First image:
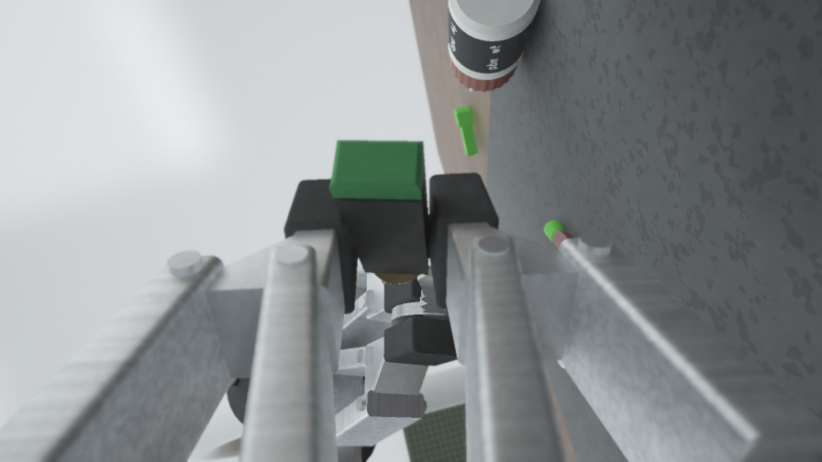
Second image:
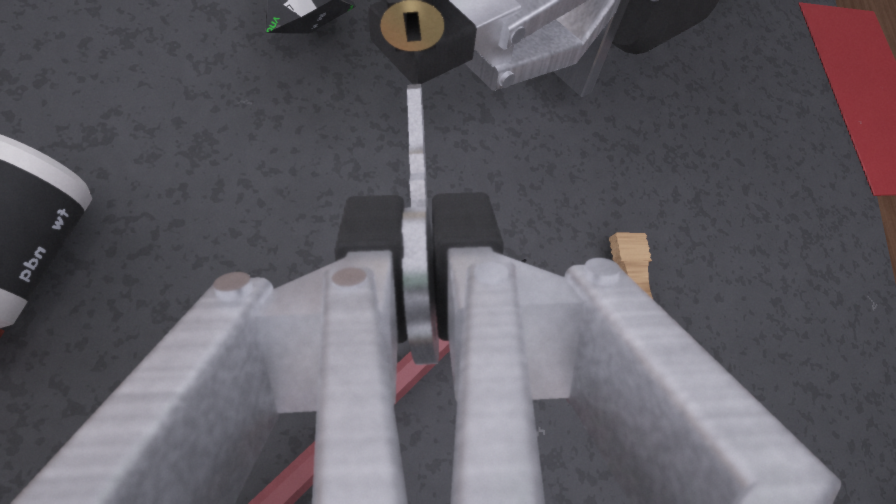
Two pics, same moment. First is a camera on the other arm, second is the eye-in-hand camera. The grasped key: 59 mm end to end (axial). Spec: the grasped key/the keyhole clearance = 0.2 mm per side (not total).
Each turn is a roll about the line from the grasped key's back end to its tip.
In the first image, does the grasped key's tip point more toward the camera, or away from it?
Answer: toward
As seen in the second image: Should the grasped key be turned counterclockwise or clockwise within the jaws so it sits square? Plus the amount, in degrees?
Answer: clockwise, 5°
